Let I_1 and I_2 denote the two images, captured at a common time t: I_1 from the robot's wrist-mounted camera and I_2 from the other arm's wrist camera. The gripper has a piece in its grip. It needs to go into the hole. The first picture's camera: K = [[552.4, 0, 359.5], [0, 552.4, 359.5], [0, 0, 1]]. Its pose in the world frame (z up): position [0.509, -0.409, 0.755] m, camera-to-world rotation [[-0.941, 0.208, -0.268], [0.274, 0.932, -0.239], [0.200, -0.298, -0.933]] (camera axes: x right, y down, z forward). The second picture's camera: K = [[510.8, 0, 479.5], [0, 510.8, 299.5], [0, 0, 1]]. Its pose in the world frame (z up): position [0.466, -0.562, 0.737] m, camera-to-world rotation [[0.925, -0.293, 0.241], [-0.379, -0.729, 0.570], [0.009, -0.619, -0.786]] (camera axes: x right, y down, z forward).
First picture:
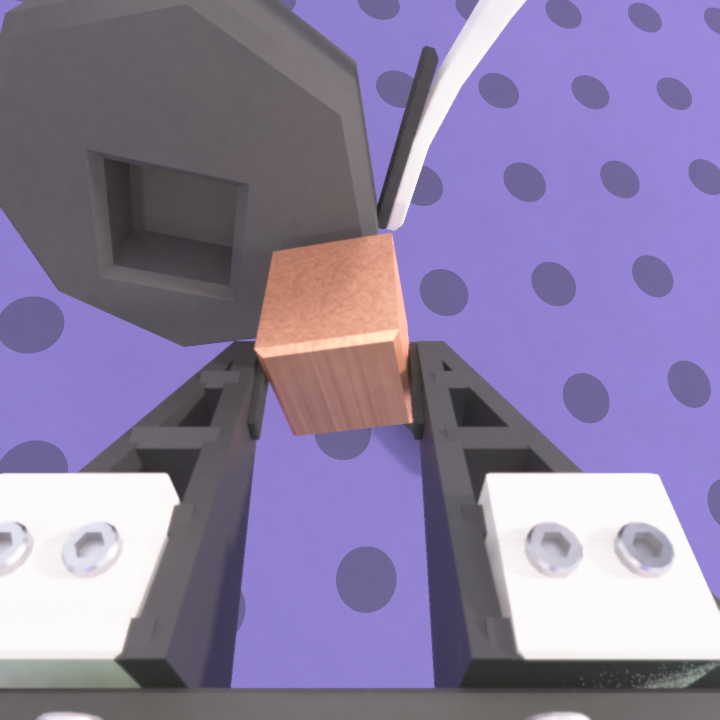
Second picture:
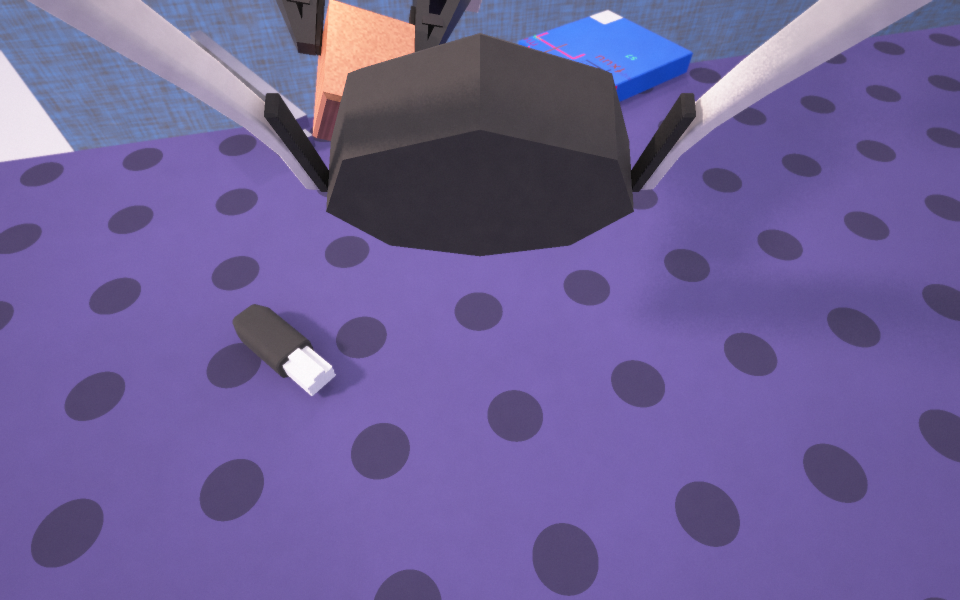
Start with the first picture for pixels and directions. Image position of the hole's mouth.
(169, 234)
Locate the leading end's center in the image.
(344, 286)
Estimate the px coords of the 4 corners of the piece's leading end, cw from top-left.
(280, 252), (386, 235), (401, 316), (307, 330)
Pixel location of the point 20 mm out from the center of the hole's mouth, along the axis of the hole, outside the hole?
(138, 306)
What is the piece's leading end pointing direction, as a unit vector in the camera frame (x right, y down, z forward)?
[0.00, -0.71, 0.70]
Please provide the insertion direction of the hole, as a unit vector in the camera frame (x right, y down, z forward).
[0.00, -0.71, 0.70]
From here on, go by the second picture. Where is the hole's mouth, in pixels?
(489, 141)
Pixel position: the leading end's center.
(360, 128)
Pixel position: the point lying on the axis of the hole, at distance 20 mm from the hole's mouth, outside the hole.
(489, 68)
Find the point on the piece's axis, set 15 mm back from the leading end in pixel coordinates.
(363, 74)
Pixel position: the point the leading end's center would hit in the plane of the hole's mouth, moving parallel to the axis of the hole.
(359, 143)
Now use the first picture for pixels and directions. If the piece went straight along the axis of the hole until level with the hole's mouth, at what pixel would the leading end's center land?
(344, 272)
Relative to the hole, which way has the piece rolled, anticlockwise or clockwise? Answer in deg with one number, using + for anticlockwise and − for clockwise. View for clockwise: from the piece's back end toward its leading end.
24
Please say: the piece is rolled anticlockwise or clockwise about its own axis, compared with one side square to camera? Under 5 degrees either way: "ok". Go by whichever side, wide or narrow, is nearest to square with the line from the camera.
Anticlockwise
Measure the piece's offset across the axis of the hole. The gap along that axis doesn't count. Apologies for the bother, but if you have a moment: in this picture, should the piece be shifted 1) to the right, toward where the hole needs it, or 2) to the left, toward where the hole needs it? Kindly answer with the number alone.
2
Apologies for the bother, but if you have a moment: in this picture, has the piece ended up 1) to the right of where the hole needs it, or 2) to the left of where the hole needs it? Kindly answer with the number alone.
1
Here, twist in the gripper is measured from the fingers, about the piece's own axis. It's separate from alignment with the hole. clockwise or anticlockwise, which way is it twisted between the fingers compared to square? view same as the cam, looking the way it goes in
anticlockwise
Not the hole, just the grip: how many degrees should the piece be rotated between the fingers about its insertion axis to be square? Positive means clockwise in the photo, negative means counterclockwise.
11°
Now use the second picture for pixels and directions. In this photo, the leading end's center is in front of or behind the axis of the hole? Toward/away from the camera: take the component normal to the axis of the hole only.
Behind
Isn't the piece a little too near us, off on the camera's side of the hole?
No
